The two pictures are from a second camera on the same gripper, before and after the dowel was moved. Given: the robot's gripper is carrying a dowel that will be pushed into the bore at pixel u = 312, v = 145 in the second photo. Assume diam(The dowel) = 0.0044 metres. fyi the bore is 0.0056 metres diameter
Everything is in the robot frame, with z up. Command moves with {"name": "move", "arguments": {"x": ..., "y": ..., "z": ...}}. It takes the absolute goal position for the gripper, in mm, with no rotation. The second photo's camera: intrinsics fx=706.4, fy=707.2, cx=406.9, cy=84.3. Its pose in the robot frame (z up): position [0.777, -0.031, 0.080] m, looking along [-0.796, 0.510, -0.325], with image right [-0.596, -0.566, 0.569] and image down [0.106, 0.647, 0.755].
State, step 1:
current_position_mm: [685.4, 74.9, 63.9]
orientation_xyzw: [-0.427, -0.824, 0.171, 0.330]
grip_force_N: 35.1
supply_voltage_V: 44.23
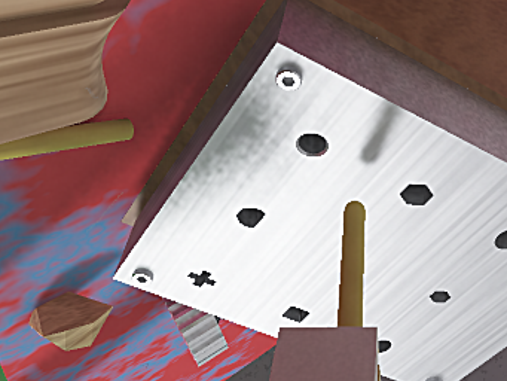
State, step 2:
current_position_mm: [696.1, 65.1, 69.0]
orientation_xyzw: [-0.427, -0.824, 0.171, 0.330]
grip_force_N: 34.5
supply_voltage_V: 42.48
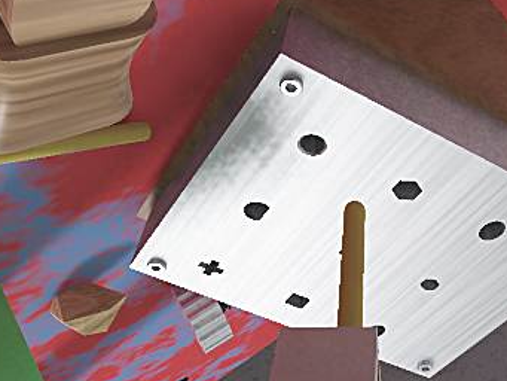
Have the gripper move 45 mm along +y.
{"name": "move", "arguments": {"x": 696.1, "y": 110.1, "z": 69.0}}
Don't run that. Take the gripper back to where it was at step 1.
{"name": "move", "arguments": {"x": 685.4, "y": 74.9, "z": 63.9}}
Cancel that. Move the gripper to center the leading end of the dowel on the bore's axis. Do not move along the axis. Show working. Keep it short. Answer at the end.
Now at [696.1, 65.1, 69.0]
Move by [6.4, 5.6, -6.1]
x: 696.1 + 6.4 = 702.5
y: 65.1 + 5.6 = 70.7
z: 69.0 - 6.1 = 62.9
Answer: {"name": "move", "arguments": {"x": 702.5, "y": 70.7, "z": 62.9}}
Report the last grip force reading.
34.5 N
